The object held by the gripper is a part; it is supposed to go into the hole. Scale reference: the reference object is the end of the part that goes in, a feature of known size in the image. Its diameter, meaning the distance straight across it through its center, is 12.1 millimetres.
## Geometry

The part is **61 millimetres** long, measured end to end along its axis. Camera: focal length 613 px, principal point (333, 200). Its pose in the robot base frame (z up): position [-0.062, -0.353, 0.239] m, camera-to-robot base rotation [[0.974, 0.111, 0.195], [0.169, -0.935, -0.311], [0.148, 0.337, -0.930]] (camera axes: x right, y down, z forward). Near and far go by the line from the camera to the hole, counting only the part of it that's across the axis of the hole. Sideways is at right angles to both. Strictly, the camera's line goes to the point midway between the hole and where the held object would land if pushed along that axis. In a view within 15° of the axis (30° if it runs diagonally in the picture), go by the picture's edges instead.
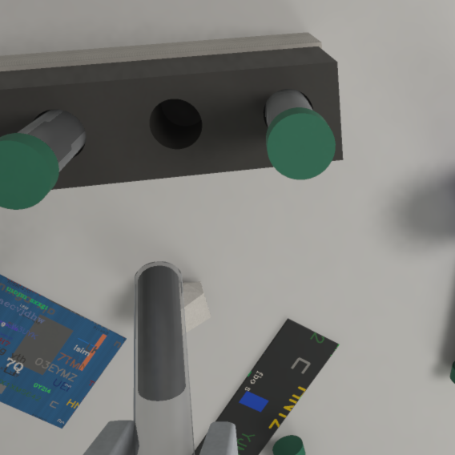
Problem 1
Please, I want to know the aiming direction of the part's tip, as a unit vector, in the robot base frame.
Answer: [-0.16, 0.34, -0.93]
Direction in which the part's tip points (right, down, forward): [-0.23, -0.65, 0.72]
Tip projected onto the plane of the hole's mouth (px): (162, 260)
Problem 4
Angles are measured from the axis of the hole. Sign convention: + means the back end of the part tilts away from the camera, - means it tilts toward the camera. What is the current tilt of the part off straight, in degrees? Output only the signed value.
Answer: +18.4
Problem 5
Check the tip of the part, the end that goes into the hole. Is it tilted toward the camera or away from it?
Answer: Toward the camera
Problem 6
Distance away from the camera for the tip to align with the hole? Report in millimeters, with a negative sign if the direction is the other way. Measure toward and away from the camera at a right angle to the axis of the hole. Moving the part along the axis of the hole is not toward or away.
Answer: -38.2
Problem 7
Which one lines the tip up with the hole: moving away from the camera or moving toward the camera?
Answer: Toward
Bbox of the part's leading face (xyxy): [136, 261, 179, 289]
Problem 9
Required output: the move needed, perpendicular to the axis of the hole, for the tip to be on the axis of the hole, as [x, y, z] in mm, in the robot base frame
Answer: [0.3, 38.8, 0.0]
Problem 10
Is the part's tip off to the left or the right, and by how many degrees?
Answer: The left, 12.7°
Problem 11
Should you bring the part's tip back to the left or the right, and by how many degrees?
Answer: The right, 12.7°
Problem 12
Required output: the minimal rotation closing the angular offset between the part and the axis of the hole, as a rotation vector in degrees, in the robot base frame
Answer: [-20, -9, 0]
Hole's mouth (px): (175, 124)
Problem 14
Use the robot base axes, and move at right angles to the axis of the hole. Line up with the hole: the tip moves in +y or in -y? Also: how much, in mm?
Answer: +y, 38.8 mm
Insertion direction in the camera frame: [-0.15, -0.34, 0.93]
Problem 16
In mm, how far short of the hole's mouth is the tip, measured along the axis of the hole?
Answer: Hard to tell when looking along the axis: about 6 to 23 mm. A side view would settle it.
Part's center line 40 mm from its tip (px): (162, 412)
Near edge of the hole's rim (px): (183, 100)
